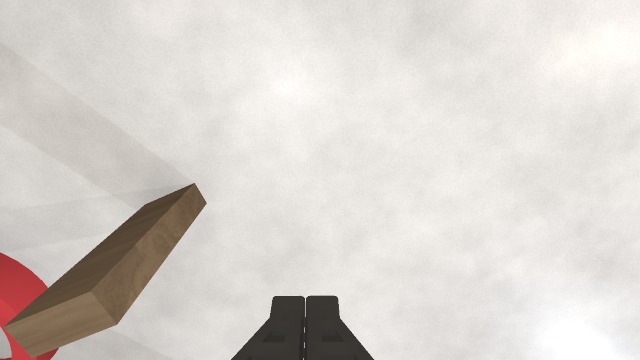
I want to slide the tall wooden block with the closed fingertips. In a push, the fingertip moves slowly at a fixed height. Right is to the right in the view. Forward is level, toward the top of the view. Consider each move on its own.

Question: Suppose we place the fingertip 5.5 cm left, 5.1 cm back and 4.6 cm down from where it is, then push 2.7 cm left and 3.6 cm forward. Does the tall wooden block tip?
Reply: Yes

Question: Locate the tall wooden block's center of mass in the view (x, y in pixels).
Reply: (135, 246)

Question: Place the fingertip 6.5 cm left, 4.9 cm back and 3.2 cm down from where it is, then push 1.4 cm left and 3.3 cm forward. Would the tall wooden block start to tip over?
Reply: Yes.
